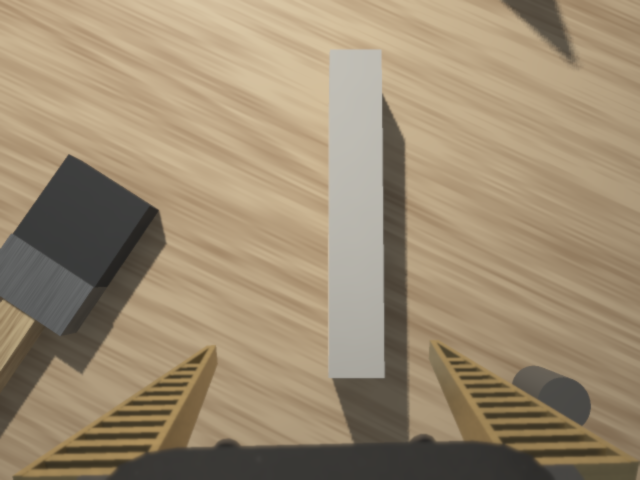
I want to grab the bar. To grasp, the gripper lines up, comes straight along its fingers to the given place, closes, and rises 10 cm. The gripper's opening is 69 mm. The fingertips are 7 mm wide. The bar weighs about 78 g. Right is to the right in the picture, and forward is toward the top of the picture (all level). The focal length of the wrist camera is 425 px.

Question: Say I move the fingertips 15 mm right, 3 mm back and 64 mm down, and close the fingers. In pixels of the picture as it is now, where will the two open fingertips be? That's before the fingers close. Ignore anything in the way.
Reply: (282, 336) and (427, 333)

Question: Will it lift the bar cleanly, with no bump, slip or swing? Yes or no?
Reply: Yes

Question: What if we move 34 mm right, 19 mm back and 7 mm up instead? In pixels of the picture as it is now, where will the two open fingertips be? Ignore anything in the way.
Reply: (322, 423) and (549, 418)

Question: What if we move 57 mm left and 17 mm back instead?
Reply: (37, 407) and (252, 402)

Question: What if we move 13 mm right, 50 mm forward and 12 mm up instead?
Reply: (254, 197) and (477, 191)

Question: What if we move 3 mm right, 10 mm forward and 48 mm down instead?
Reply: (251, 312) and (408, 308)
